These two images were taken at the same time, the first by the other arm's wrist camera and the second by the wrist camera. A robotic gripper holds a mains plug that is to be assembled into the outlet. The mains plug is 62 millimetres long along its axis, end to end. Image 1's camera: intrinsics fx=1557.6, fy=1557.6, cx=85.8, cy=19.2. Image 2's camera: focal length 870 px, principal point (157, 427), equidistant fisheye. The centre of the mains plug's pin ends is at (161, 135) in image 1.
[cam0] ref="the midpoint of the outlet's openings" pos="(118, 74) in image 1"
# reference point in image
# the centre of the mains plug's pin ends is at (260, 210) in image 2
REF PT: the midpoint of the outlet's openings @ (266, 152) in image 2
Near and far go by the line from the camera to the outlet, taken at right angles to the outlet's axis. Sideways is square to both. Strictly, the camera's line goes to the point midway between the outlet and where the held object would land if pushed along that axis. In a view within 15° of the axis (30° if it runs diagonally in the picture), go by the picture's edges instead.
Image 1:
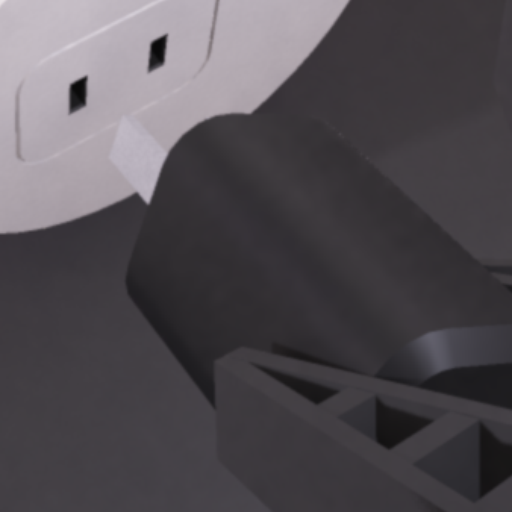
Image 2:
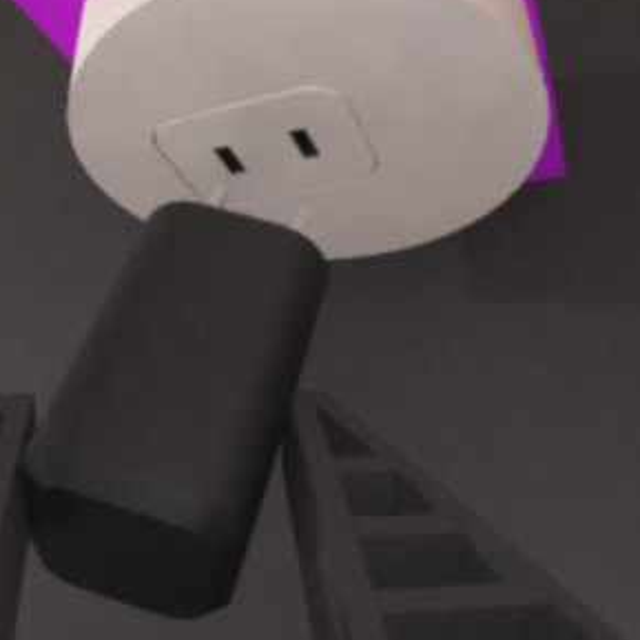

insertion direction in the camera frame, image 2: [0.07, -0.95, 0.32]
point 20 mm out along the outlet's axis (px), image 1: (204, 185)
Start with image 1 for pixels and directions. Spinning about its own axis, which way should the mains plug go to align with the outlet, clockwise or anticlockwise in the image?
It should go anticlockwise.
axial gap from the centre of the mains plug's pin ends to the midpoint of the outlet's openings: 11.2 mm
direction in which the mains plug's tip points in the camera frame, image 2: [0.32, -0.77, 0.56]
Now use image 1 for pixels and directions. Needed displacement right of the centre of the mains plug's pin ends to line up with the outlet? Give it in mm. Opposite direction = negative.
0.5
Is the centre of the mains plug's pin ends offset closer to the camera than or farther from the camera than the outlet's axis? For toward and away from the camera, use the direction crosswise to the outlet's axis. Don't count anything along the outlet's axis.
closer
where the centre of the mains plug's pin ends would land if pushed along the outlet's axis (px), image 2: (261, 151)
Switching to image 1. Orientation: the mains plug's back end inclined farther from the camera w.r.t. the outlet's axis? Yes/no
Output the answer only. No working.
no
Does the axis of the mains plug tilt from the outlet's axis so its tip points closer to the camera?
no
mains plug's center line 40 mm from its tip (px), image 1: (332, 324)
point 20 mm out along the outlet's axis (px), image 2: (265, 260)
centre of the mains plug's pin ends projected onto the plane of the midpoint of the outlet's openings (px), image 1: (113, 74)
